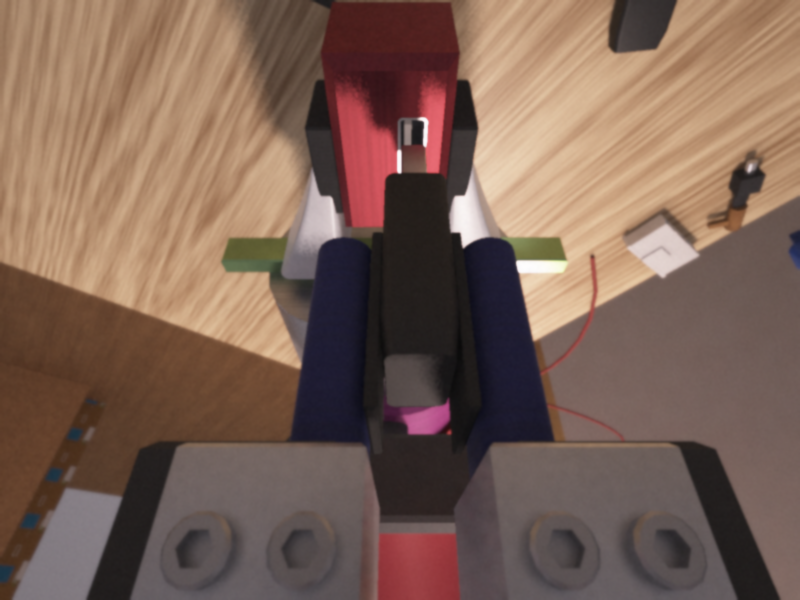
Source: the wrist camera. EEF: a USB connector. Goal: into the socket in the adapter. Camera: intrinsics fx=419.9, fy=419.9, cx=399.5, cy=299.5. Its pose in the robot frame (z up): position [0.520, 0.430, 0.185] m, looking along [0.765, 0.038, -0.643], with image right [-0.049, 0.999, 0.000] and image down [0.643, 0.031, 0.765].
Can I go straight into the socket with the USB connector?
Yes. It's lined up and straight, so guide it straight in.
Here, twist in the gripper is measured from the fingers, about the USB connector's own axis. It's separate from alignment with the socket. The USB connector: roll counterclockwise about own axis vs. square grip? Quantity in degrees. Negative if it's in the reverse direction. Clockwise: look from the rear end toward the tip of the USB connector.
0
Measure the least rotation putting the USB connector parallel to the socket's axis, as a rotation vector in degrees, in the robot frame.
[0, 0, 0]
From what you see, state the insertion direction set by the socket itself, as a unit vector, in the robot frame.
[-0.07, 0.00, -1.00]
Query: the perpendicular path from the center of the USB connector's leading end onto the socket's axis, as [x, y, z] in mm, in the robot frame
[0.0, 0.0, 0.0]
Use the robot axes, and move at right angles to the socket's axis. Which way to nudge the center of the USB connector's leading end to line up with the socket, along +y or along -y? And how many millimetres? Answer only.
0.0 mm
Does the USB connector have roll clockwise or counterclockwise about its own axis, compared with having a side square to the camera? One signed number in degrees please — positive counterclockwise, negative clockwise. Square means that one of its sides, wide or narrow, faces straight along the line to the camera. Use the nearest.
-3
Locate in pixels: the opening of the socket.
(412, 147)
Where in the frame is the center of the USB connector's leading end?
(412, 171)
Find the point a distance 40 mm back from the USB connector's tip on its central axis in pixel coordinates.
(417, 351)
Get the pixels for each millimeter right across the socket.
4.8
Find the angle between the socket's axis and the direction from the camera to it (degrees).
34°
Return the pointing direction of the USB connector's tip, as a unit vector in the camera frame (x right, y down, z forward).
[0.00, -0.81, 0.58]
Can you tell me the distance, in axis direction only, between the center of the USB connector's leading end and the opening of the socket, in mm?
7.7 mm
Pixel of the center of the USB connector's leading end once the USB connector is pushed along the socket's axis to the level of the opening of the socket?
(412, 147)
